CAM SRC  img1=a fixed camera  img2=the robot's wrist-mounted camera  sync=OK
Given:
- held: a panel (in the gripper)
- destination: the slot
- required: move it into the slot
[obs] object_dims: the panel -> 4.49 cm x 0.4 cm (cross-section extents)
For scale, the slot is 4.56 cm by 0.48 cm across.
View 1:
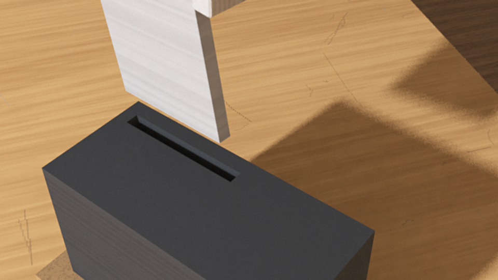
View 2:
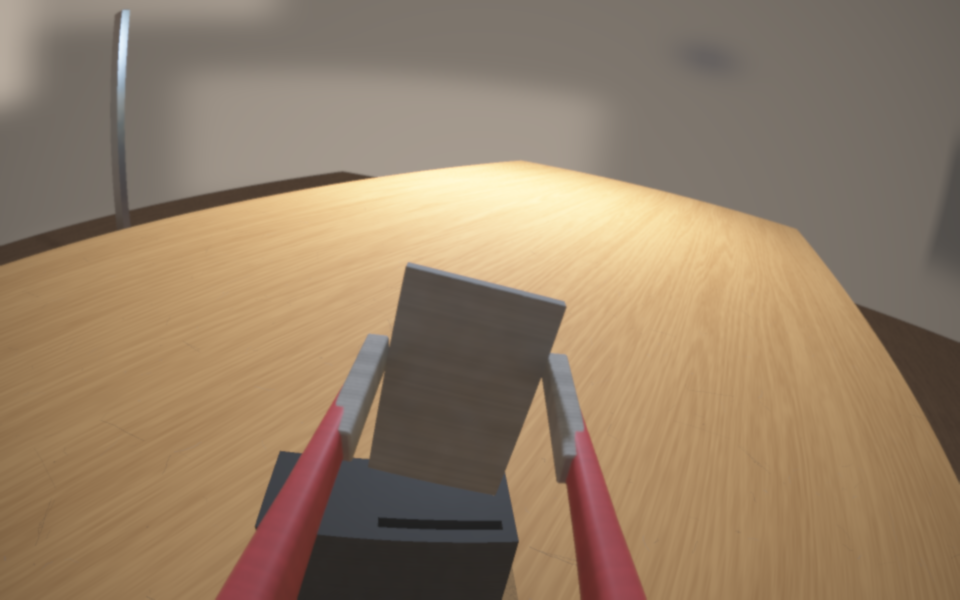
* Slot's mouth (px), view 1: (181, 146)
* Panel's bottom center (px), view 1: (174, 112)
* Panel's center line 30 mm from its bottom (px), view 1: (153, 22)
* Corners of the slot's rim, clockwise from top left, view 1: (126, 122), (136, 114), (240, 173), (230, 182)
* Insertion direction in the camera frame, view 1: [0.01, 0.74, 0.67]
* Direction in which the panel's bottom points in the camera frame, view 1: [0.12, 0.79, 0.60]
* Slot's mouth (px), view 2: (440, 524)
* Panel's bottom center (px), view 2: (432, 479)
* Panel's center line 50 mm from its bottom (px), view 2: (466, 358)
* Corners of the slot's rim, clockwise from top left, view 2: (378, 517), (501, 520), (503, 529), (377, 527)
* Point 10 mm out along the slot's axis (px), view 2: (442, 507)
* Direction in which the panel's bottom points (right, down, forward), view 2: [-0.25, 0.90, 0.37]
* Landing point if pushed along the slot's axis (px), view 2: (429, 515)
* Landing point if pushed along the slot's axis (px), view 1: (180, 159)
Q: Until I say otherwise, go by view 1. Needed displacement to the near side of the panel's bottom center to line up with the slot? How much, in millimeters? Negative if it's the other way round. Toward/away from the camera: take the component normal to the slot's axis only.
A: -6.1
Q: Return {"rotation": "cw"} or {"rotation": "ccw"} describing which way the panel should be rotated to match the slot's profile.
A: {"rotation": "ccw"}
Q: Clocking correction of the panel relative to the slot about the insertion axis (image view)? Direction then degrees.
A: CCW 7.0 deg
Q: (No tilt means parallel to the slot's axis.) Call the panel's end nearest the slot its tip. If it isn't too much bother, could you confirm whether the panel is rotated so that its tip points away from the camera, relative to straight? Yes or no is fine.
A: No
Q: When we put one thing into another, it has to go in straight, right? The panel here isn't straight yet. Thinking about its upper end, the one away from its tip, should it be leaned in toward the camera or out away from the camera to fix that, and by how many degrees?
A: In toward the camera, 5.8 degrees.
